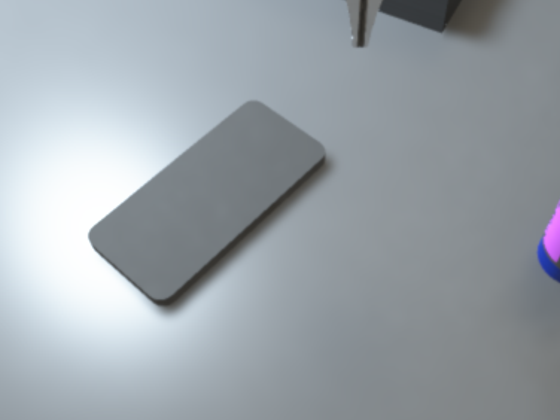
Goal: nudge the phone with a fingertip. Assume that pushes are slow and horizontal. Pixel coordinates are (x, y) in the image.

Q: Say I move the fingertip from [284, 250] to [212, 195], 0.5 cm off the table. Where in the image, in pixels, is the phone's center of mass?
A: [212, 194]

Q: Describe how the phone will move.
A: It slides along with almost no turn.
